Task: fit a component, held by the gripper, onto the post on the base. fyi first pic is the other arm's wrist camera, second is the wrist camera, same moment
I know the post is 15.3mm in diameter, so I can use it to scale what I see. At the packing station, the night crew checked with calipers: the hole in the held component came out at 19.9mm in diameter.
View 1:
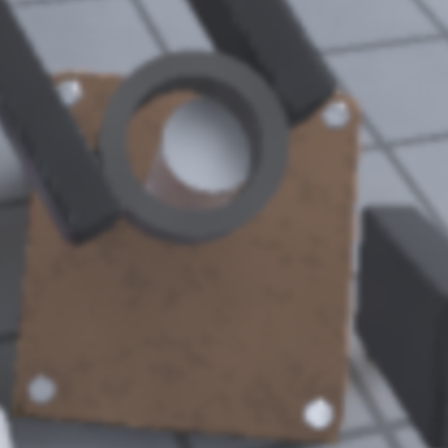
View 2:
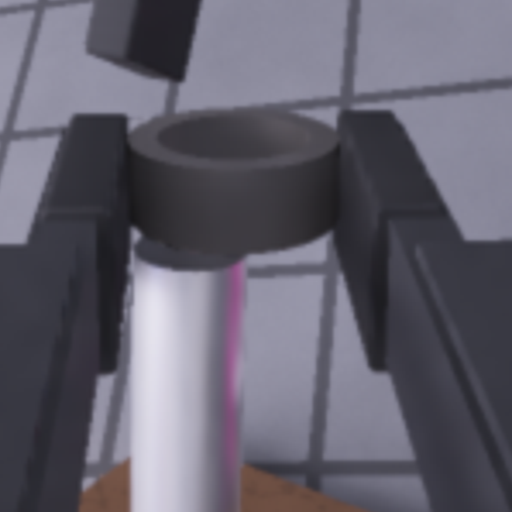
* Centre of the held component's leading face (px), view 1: (184, 156)
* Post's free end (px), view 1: (211, 142)
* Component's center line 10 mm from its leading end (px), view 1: (193, 143)
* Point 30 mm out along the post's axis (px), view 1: (237, 96)
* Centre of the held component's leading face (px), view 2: (233, 217)
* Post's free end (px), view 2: (190, 248)
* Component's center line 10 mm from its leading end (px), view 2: (233, 144)
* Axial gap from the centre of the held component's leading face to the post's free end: 4.5 mm
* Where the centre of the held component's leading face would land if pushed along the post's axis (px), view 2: (232, 248)
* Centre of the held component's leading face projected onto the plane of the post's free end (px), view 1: (182, 161)
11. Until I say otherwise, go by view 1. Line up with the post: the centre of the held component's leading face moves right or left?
Right
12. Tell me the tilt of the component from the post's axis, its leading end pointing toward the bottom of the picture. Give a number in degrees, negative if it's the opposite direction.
0
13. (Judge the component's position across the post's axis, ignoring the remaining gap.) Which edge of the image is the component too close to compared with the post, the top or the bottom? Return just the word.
bottom
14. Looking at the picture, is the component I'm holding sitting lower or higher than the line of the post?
lower
